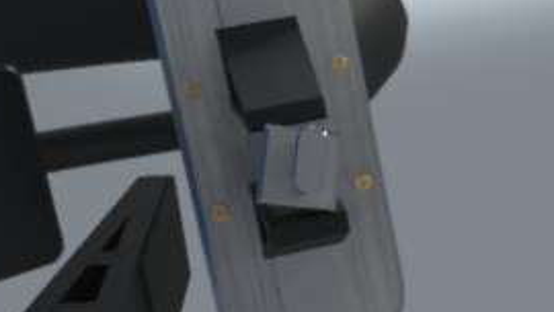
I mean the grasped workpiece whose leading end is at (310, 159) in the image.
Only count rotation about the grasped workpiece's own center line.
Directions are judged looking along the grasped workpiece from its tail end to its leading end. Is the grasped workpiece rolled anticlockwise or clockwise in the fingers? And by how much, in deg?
Anticlockwise, 18°
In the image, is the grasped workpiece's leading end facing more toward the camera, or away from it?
Toward
